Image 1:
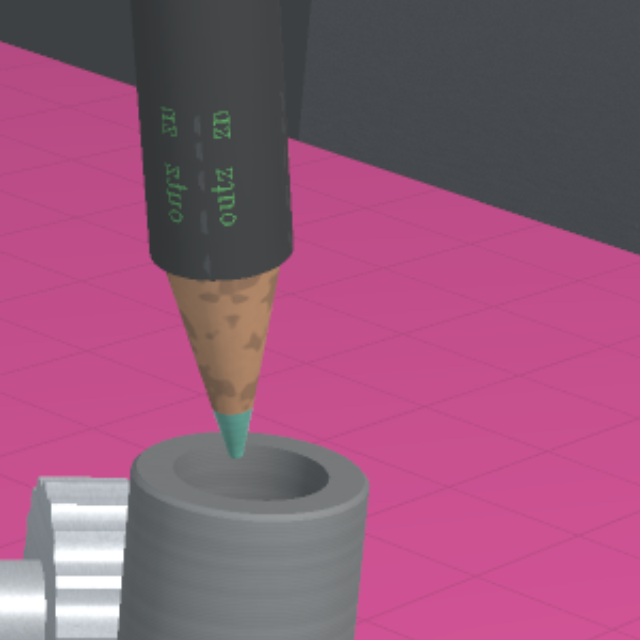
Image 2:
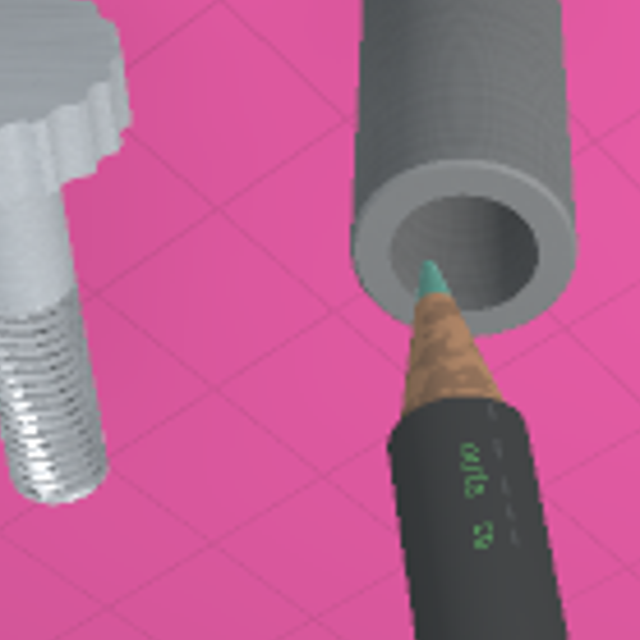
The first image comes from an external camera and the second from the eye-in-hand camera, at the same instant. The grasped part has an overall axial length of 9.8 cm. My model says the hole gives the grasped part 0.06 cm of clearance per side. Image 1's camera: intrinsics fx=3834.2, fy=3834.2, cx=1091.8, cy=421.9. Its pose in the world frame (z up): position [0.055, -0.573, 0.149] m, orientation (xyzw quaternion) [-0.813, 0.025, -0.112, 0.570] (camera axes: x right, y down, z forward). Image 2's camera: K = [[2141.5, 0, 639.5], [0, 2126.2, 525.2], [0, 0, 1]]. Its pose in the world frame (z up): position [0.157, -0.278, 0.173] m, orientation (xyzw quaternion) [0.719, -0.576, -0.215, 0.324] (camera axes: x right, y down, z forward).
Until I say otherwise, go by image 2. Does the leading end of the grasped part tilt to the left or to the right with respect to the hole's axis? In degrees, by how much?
7.4° left
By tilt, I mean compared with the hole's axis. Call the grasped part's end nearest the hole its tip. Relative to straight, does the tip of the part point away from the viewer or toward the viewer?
toward
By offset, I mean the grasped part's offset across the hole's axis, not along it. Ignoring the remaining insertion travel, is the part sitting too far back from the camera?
Yes.
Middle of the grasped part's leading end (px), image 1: (235, 454)
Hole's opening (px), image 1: (251, 472)
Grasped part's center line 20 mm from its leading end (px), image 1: (219, 217)
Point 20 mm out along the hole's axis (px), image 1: (274, 218)
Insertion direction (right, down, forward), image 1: [-0.15, 0.93, 0.32]
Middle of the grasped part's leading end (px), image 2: (427, 264)
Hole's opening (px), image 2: (464, 254)
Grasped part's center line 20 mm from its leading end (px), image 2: (462, 467)
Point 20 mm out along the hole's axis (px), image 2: (466, 430)
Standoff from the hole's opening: 0.3 mm
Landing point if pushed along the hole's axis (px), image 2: (427, 262)
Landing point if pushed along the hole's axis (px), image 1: (235, 458)
